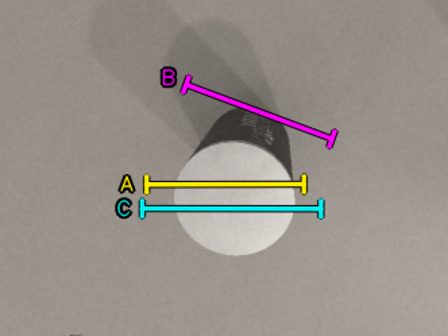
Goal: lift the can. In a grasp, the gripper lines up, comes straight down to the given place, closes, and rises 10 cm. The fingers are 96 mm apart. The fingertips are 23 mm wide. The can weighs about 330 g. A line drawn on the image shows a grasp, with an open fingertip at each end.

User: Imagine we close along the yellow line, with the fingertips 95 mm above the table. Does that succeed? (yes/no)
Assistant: yes
